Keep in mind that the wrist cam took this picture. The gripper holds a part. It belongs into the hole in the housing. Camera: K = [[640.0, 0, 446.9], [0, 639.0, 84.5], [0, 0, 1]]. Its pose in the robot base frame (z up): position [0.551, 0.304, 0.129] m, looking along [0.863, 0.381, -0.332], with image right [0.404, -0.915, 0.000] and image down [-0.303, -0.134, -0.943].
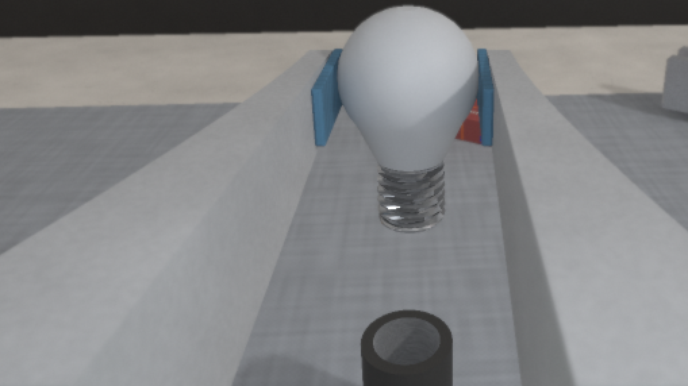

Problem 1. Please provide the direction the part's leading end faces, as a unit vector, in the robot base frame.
[0.00, 0.00, -1.00]

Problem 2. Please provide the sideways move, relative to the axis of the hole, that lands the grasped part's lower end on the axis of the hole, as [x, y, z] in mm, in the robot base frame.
[-3.5, 0.0, 0.0]

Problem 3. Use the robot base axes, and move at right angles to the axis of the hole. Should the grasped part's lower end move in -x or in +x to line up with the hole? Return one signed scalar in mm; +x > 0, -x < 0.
-3.5

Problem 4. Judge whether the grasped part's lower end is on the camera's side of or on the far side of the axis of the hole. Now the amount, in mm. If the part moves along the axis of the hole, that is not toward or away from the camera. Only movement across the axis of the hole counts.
far side, 3.1 mm

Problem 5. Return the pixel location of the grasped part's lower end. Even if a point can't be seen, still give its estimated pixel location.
(411, 216)

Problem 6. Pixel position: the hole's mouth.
(406, 340)

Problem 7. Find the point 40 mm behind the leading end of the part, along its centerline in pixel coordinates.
(407, 28)

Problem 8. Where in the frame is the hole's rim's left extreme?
(373, 341)

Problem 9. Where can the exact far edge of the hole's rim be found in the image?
(406, 317)

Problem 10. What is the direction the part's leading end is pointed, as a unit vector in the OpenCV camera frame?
[0.00, 0.94, 0.33]

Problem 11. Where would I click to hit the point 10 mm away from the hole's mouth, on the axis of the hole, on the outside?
(405, 301)

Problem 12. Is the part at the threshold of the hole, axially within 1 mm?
no

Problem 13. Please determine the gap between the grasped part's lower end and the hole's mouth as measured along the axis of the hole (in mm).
28.7 mm

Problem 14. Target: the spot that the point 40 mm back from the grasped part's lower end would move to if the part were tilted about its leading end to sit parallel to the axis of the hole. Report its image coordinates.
(407, 28)

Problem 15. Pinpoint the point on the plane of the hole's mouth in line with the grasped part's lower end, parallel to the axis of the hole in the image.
(414, 329)

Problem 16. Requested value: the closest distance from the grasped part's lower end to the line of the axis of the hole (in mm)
3.5 mm
